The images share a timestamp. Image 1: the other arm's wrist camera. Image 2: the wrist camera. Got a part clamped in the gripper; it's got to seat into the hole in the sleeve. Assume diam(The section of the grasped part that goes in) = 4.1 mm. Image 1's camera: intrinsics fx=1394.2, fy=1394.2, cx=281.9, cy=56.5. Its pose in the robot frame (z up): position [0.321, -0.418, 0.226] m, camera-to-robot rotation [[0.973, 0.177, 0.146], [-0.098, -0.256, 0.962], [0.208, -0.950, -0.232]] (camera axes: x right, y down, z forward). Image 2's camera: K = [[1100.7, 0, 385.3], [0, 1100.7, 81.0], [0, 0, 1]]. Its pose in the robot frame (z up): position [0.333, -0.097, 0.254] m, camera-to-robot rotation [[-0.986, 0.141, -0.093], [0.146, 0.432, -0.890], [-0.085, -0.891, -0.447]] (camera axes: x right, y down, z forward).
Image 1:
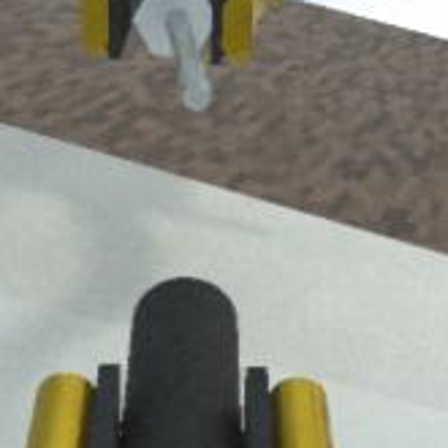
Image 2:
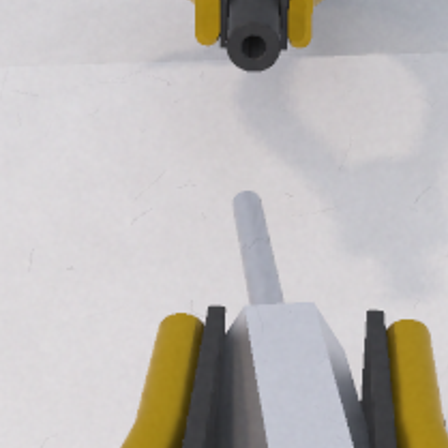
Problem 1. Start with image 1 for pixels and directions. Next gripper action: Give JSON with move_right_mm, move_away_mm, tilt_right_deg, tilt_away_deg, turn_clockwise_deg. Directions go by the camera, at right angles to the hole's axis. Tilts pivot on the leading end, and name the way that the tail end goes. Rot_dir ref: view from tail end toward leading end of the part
{"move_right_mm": -0.7, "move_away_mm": -1.0, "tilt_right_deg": 6, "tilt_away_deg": 0, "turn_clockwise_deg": 0}
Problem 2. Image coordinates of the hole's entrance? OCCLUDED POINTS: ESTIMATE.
[185, 322]
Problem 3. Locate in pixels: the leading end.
[197, 98]
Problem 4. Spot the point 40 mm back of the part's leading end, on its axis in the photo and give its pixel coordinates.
[175, 12]
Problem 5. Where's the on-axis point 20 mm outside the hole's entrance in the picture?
[188, 230]
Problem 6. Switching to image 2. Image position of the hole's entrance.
[253, 47]
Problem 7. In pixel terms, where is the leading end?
[246, 201]
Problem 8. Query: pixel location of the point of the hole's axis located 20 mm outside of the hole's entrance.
[253, 84]
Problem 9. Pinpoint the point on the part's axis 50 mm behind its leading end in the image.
[294, 437]
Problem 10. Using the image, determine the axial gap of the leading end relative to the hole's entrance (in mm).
63 mm
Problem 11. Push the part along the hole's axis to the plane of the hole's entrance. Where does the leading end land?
[249, 52]
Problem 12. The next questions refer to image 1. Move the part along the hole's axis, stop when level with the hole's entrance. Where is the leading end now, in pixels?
[192, 330]
